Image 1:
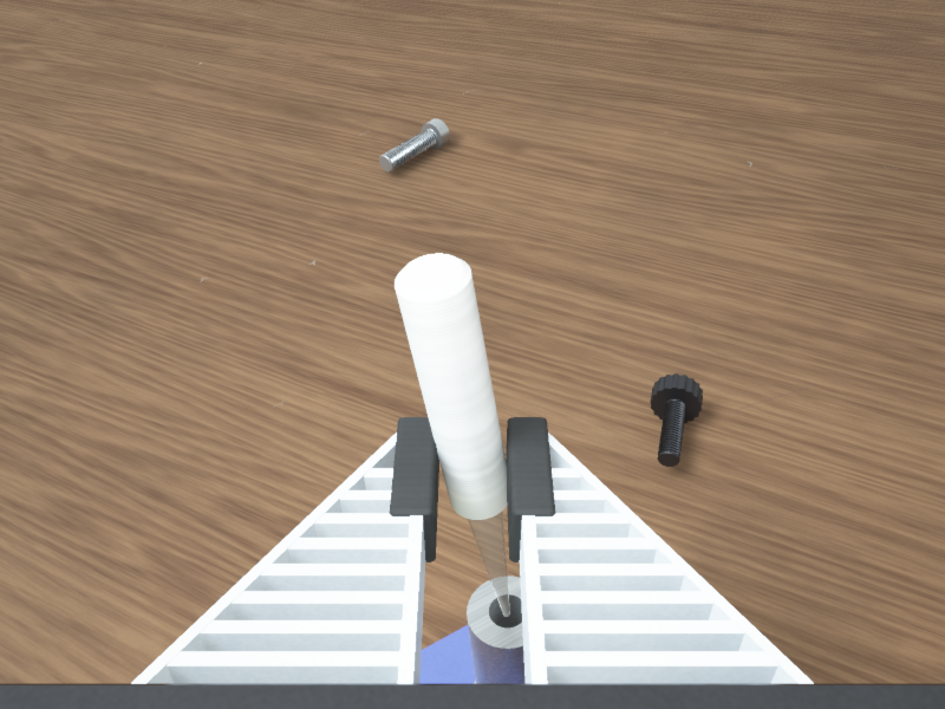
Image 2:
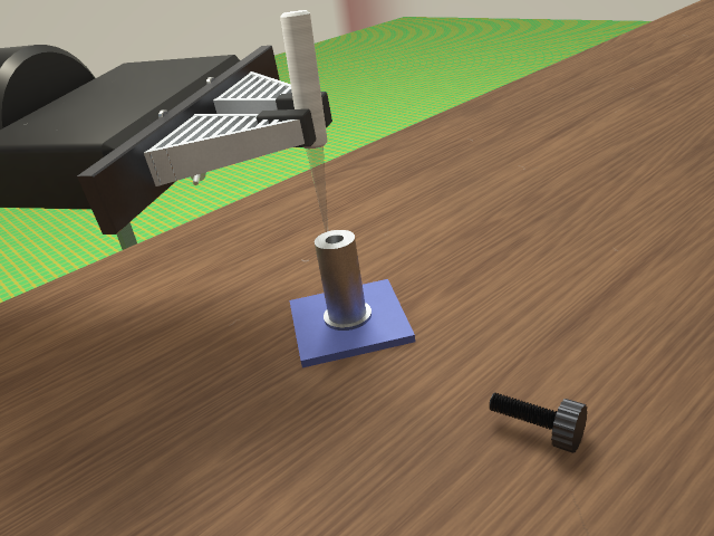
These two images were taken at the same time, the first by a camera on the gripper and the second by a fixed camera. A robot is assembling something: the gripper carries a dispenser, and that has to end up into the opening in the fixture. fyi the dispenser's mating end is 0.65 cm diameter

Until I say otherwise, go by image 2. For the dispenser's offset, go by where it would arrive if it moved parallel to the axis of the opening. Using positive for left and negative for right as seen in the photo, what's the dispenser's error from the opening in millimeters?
+2.4 mm

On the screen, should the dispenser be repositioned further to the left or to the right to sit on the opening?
It should be repositioned further to the right.

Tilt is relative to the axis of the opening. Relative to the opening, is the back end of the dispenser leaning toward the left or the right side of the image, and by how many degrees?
Toward the right side, 2 degrees

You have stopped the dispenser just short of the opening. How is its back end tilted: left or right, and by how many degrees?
Right, 2°

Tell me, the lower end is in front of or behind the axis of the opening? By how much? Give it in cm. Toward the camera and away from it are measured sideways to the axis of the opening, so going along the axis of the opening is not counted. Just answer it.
0.12 cm behind

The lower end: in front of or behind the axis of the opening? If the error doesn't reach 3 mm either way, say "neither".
neither

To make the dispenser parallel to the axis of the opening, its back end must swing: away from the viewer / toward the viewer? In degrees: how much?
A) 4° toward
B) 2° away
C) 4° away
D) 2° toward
A

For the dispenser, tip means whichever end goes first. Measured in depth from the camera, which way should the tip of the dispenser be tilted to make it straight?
Away from the camera
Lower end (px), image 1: x=506, y=613
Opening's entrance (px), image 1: x=507, y=611
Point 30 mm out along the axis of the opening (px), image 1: x=499, y=509
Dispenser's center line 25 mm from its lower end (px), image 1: x=488, y=530
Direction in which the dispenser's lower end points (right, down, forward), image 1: [0.15, 0.75, 0.65]
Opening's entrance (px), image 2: x=334, y=239
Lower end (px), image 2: x=326, y=231
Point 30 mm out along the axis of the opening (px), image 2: x=321, y=164
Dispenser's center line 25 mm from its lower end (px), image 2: x=317, y=167
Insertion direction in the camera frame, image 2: [0.14, 0.86, 0.49]
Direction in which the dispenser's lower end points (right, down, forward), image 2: [0.12, 0.90, 0.42]
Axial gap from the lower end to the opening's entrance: 0.33 cm
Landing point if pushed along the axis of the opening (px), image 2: x=328, y=238
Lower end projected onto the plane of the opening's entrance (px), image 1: x=507, y=623
